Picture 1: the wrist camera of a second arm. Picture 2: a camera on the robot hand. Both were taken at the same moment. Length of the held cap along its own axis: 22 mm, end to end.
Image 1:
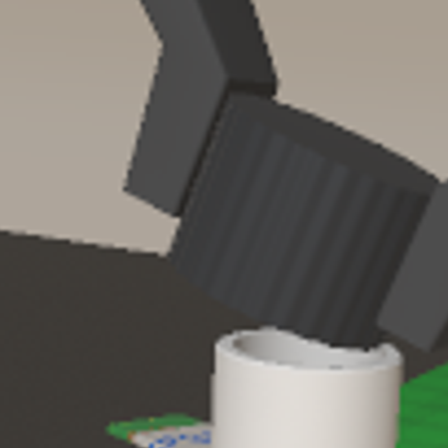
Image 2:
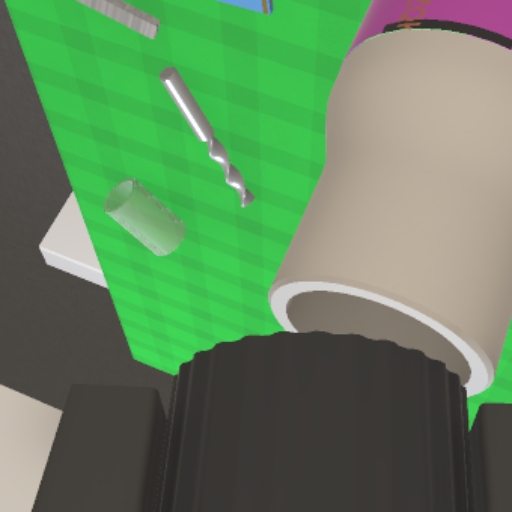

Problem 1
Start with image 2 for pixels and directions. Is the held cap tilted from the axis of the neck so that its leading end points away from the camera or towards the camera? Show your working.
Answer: If it were straight, the held cap would be seen about 73° from end-on
It's seen about 68° from end-on
Its rear end leans 73 - 68 = 5° towards the camera, so its leading end points away from the camera
=> away
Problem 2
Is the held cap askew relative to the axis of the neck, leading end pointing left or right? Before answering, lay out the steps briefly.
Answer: Leading end at (318, 396)
10 mm back along its center line: (315, 493)
If it were straight, that would be at (283, 488)
The difference has a component of 32.1 px right
At about 10.1 px/mm, that's 32.1 / 10.1 = 3.2 mm
Its rear end leans asin(3.2 / 10) = 19° that way, so its leading end points left
=> left
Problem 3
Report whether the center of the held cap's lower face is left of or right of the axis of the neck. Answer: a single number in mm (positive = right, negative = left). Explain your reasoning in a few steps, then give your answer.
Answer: Leading end at (318, 396), neck at (375, 343)
Gap along the axis ≈ 6.8 mm
Pushed straight on, it lands at (340, 339)
Its miss has a component of 34.0 px left
Scale that way ≈ 9.31 px/mm
Offset = 34.0 / 9.31 = 3.7 mm
=> -3.7
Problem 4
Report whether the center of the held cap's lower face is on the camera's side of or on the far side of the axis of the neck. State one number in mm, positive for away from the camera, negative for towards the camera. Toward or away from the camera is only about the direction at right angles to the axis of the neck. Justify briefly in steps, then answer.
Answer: Image 2: leading end at (318, 396), neck at (375, 343)
Image 1: leading end at (277, 297), neck at (309, 347)
Let g be the gap along the axis, d the offset away from image 2's camera, and s the offset to the right in image 2
s ≈ -3.6 mm
In image 2 it looks 7.4 mm out along the axis: 0.93 g + 0.36 d + 0.01 s = 7.4
In image 1 it looks 6.4 mm out along the axis: 0.98 g - 0.19 d - 0.1 s = 6.4
Solving: g = 6.8 mm, d = 3.2 mm
=> 3.2
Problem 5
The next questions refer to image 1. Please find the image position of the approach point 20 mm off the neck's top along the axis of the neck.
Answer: (318, 199)
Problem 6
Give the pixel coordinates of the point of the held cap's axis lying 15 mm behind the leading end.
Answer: (321, 194)
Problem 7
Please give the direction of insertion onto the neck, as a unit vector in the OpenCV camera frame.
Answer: [-0.08, 0.94, 0.33]
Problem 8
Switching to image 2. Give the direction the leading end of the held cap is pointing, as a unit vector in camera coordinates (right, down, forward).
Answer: [0.05, -0.77, 0.63]
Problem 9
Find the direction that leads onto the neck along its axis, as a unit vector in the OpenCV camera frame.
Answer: [0.37, -0.76, 0.53]
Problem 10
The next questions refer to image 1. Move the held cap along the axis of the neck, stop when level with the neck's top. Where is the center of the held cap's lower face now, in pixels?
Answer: (275, 346)
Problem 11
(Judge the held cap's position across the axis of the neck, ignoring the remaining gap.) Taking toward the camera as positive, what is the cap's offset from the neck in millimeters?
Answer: 0.9 mm
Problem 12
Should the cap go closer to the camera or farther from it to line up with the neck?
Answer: Farther
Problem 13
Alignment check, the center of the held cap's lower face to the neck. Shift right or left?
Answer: right
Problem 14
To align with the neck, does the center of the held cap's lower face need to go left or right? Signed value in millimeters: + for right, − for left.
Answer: 4.6
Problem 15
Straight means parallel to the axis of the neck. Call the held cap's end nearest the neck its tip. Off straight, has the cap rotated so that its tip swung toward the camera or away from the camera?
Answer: Away from the camera
